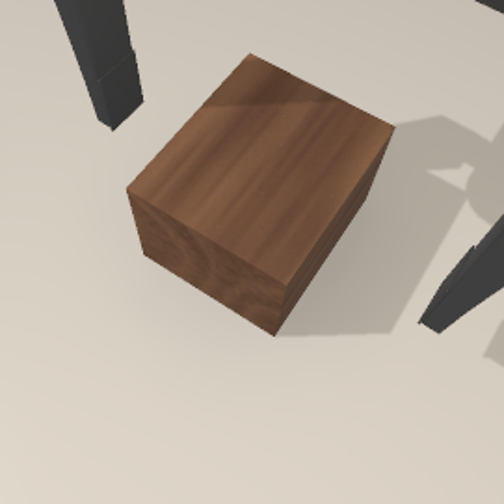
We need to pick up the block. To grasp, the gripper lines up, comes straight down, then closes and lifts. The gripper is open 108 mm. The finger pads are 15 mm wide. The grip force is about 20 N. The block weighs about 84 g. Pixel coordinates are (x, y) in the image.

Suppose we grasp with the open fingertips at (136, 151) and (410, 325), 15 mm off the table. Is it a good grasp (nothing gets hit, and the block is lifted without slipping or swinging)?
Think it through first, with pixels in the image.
Way in: clear.
The fingers overlap it by 26 mm from their tips.
Width at the pads: 53 mm
Once gripped, the pads press on it head-on.
Weight: about 84 g
Center of mass: (261, 194), 8 mm horizontally from the middle of where it's gripped
The pads can hold that.
Answer: Yes
